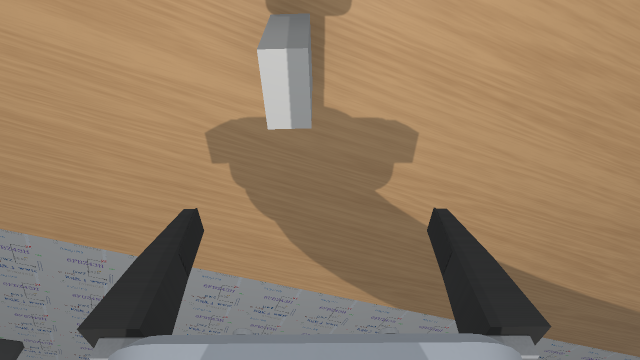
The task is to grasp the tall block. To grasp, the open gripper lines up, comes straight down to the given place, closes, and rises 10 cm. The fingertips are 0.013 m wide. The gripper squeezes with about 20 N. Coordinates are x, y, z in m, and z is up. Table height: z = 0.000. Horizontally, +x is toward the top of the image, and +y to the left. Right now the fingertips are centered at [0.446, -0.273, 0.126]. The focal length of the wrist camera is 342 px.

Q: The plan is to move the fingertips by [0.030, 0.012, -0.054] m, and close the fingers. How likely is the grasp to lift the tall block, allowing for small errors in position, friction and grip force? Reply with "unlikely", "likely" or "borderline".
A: unlikely

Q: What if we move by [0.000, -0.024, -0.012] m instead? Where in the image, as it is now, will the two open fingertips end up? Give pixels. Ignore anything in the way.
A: [265, 198] and [479, 198]

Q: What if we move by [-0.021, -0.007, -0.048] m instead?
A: [245, 181] and [412, 181]

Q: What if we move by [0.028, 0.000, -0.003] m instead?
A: [184, 155] and [444, 155]

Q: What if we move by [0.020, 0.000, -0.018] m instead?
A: [201, 150] and [428, 150]
